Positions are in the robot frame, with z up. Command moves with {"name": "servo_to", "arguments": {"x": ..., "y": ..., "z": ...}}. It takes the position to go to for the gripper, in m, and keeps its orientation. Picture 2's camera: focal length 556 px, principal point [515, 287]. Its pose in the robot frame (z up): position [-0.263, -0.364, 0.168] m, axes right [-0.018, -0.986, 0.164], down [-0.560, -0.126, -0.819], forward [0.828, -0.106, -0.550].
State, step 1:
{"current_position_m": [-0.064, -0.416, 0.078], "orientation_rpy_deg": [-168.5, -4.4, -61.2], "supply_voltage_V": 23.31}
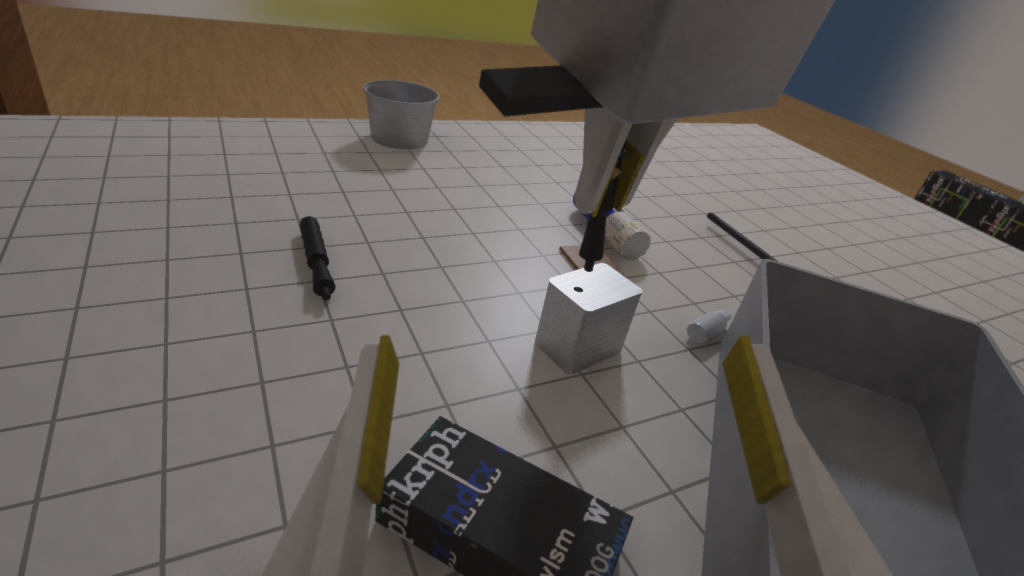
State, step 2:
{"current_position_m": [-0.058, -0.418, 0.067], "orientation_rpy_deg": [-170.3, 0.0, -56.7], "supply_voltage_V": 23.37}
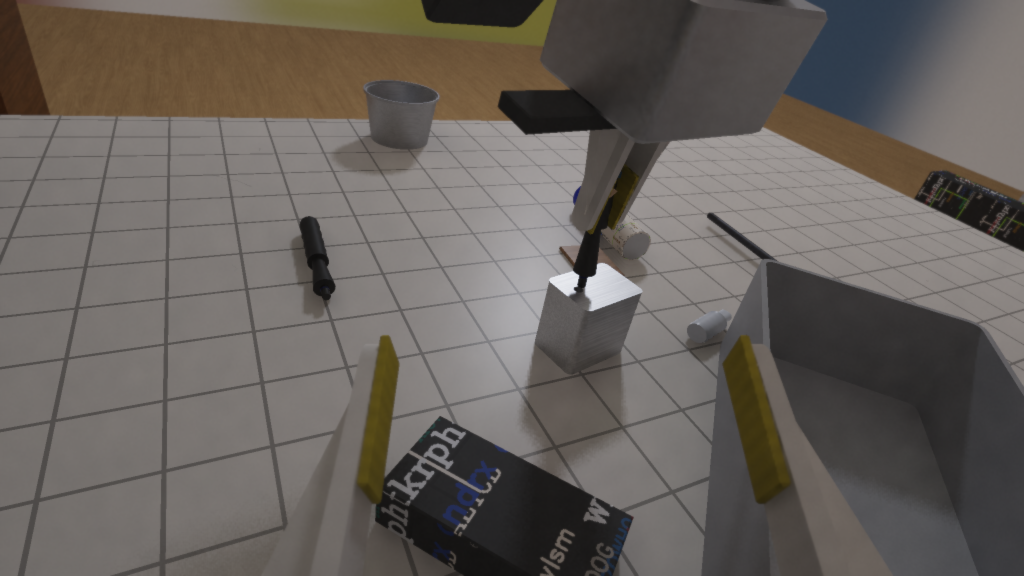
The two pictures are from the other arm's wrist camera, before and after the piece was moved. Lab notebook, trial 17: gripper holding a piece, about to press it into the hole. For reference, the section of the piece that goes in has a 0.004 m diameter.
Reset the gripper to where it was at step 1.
{"name": "servo_to", "arguments": {"x": -0.064, "y": -0.416, "z": 0.078}}
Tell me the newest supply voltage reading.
23.37 V
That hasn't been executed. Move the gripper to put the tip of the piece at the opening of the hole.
{"name": "servo_to", "arguments": {"x": -0.061, "y": -0.416, "z": 0.067}}
